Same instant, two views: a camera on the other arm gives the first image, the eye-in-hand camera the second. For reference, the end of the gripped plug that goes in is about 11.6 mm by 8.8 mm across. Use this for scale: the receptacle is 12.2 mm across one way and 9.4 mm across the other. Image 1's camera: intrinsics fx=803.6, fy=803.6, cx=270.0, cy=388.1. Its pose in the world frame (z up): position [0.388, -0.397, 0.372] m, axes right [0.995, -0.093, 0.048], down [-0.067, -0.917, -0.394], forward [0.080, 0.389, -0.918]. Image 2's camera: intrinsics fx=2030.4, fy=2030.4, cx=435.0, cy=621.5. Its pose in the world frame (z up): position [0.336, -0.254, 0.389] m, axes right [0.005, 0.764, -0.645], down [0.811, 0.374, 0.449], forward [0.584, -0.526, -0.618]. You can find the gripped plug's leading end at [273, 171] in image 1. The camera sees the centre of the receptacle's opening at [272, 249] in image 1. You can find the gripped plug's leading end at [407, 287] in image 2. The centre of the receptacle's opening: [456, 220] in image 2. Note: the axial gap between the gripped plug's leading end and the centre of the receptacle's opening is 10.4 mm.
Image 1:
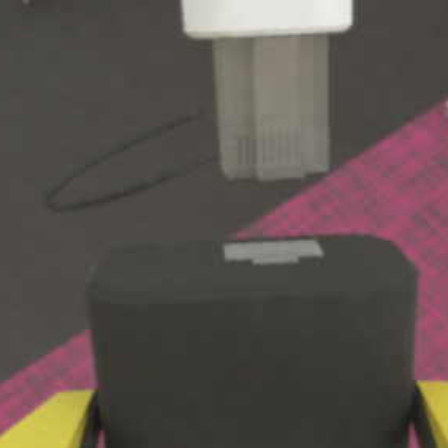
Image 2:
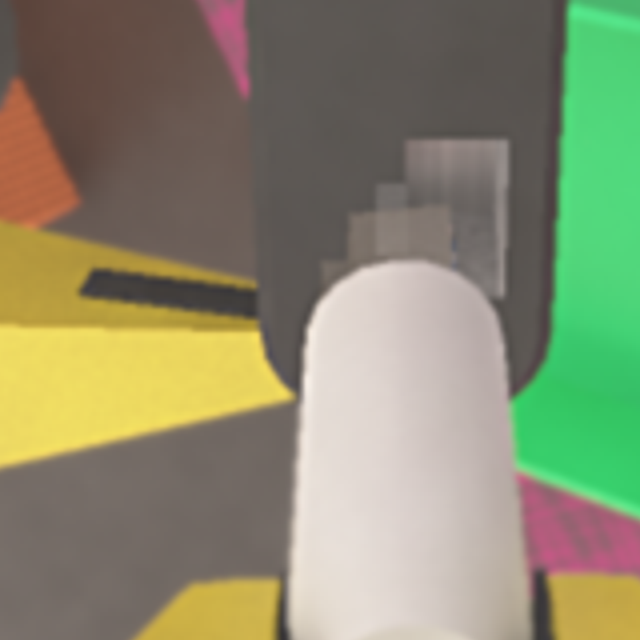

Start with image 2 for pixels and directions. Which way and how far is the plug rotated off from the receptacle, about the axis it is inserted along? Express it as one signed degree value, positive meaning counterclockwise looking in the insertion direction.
+6°

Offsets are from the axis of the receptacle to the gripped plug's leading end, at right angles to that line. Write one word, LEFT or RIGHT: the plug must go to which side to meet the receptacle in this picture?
RIGHT

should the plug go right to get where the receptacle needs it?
yes
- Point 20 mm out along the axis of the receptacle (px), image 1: [268, 82]
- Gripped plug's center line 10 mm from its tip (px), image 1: [270, 81]
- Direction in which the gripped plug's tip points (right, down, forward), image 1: [0.04, 0.90, 0.43]
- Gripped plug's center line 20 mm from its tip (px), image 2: [410, 434]
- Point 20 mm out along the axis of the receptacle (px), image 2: [464, 353]
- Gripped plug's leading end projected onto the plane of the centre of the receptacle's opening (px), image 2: [406, 222]
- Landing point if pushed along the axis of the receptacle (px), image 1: [275, 257]
